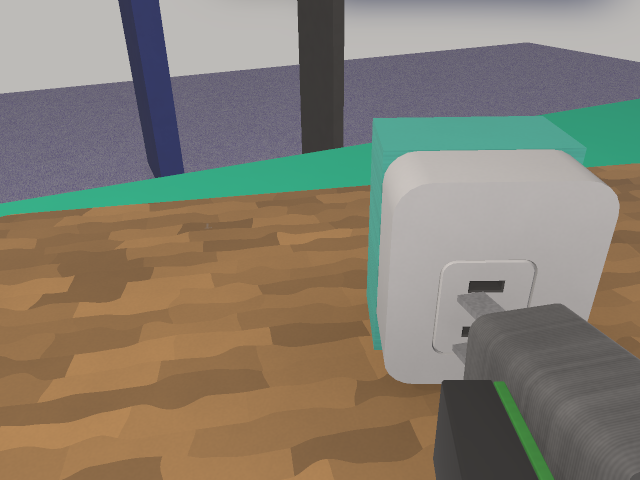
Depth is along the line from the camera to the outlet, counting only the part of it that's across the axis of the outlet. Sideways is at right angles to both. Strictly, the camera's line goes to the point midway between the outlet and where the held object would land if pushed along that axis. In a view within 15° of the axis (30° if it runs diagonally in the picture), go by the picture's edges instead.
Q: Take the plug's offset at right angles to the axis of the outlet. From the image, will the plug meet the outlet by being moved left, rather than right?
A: No

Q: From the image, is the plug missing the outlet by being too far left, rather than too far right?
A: Yes

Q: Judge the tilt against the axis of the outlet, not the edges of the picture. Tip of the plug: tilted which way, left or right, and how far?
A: 15° to the left

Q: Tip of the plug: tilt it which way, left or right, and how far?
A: 15° to the right
